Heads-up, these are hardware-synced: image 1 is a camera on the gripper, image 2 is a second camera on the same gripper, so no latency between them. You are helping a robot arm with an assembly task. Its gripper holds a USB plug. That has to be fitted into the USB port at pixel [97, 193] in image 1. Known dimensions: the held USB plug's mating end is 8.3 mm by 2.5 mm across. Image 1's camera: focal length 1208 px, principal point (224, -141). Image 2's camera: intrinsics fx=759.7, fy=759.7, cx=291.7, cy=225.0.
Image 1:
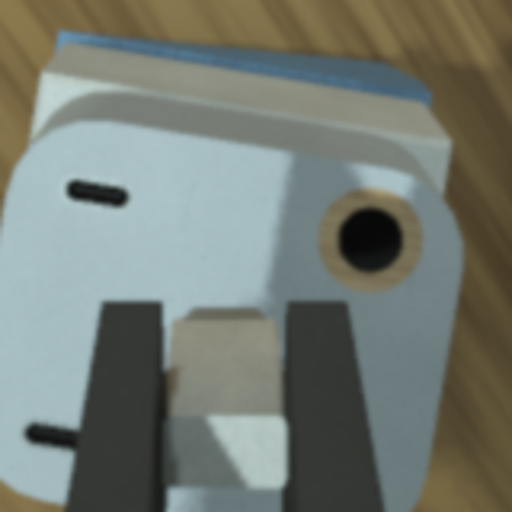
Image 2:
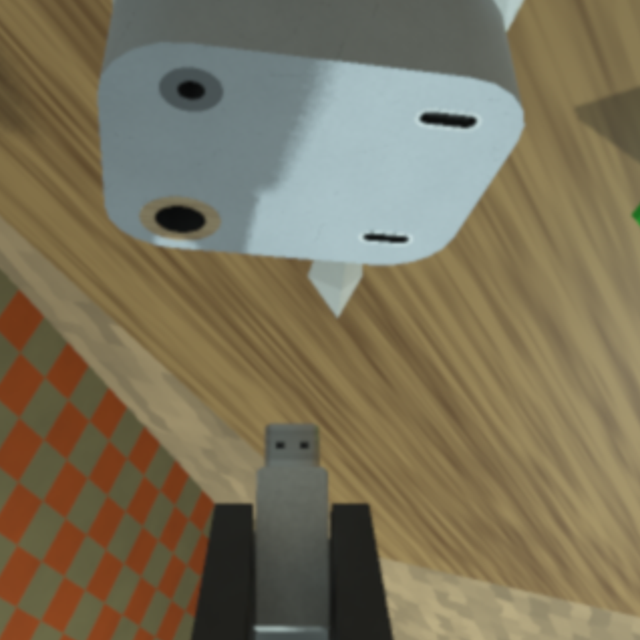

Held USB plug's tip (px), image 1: (224, 318)
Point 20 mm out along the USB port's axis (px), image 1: (79, 243)
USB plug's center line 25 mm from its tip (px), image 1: (224, 437)
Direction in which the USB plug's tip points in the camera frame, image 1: [0.00, -0.02, 1.00]
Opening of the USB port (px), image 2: (386, 238)
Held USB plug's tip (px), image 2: (292, 425)
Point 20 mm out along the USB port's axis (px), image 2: (394, 340)
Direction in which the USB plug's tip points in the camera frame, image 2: [0.00, -0.84, 0.54]
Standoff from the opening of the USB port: 35.3 mm
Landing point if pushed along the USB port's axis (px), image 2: (292, 230)
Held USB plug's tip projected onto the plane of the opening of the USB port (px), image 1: (224, 213)
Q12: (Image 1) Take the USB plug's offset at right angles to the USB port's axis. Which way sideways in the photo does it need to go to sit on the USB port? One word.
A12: left
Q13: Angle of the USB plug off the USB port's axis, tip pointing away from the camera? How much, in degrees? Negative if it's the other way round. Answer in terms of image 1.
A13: 0
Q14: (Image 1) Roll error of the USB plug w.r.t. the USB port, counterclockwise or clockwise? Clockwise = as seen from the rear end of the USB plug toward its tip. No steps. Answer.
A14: Counterclockwise
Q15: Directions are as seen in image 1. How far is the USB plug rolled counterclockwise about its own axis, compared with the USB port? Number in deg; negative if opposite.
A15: +10
